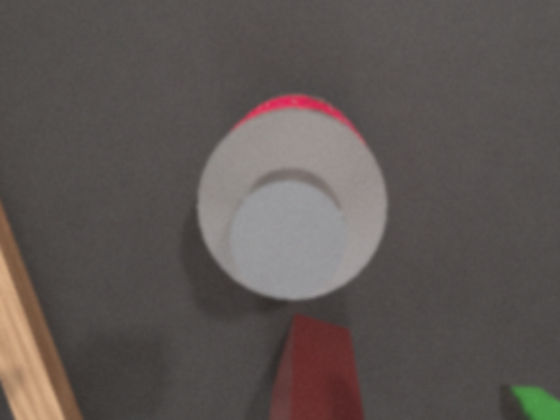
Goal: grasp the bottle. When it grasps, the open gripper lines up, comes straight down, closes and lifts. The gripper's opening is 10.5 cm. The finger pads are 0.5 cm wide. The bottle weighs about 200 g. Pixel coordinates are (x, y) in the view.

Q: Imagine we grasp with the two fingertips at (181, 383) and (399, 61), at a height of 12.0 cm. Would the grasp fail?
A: No.
